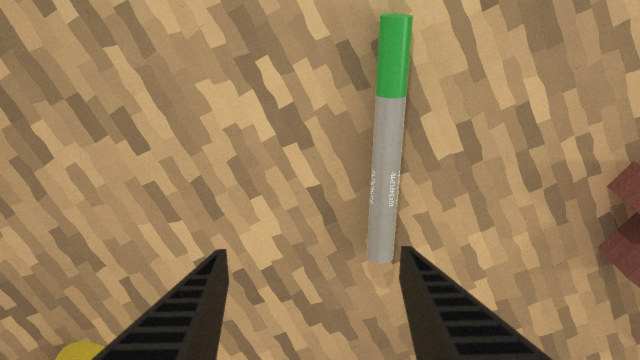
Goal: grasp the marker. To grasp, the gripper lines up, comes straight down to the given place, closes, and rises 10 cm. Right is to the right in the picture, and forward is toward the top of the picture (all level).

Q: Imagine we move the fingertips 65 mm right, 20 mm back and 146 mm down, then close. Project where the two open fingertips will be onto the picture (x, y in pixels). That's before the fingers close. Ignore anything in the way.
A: (384, 147) and (471, 146)

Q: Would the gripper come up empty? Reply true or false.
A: true

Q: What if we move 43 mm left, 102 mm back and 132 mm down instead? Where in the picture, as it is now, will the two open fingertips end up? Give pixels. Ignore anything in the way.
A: (195, 288) and (279, 287)

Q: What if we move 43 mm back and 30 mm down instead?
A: (246, 318) and (379, 315)

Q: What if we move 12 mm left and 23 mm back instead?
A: (194, 330) and (357, 326)

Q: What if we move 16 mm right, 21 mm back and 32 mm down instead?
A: (289, 264) and (426, 262)

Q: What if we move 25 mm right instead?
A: (315, 264) and (486, 261)

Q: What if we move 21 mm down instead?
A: (236, 229) and (389, 227)

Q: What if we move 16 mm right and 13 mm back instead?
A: (285, 301) and (451, 298)
